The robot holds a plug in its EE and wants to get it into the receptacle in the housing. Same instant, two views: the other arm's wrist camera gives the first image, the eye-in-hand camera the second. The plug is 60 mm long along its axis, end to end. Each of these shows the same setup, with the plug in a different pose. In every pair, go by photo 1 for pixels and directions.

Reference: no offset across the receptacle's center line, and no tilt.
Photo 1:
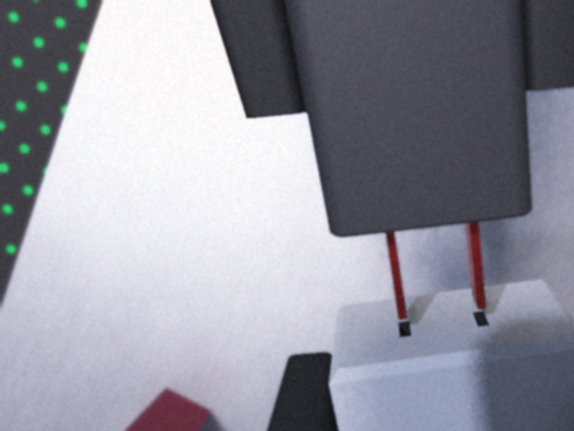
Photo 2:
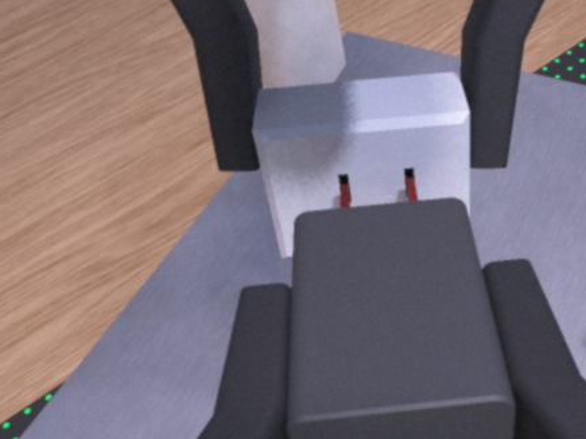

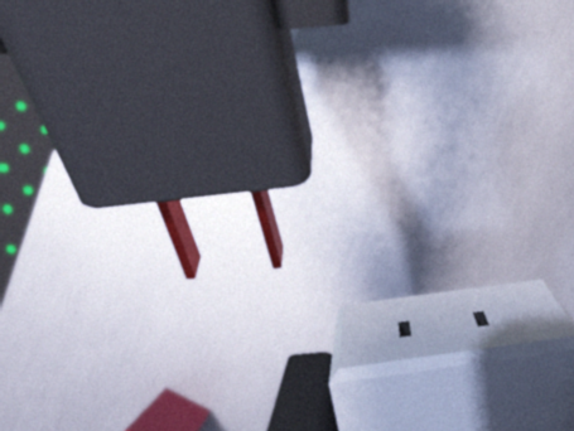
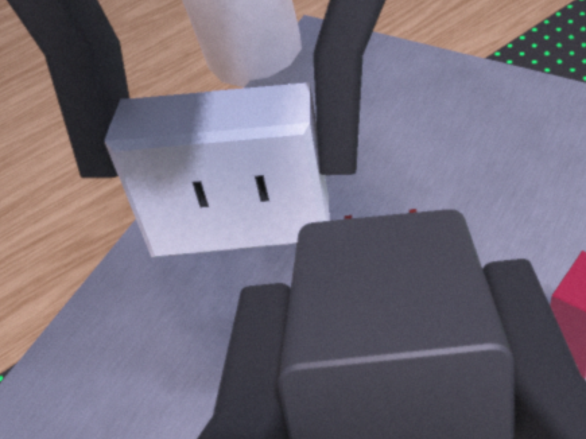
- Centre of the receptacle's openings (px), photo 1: (442, 323)

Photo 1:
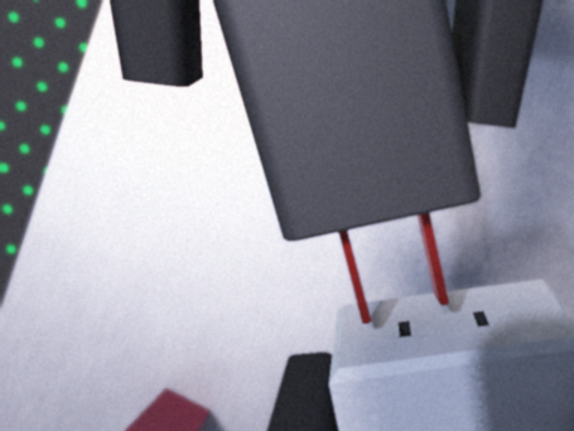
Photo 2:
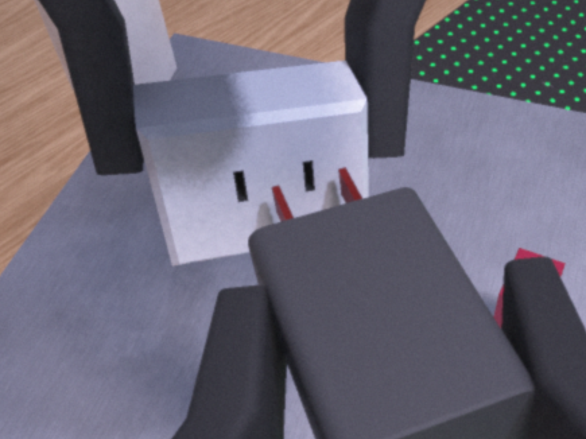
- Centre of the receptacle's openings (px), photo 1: (442, 323)

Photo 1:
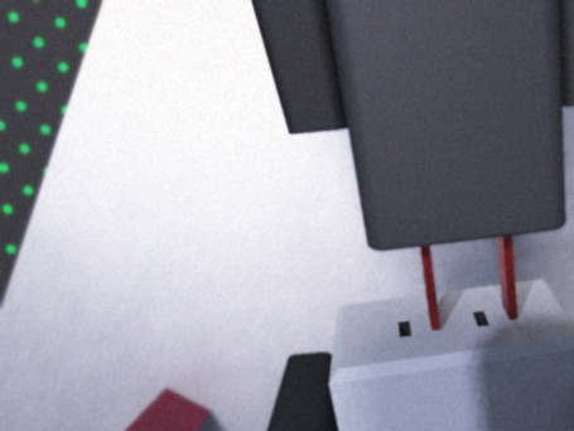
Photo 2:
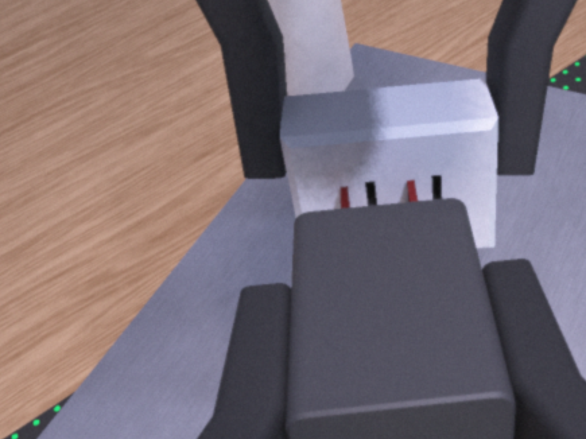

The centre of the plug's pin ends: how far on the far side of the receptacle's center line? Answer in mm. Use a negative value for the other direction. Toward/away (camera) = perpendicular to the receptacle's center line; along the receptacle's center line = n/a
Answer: 0
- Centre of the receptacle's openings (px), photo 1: (442, 323)
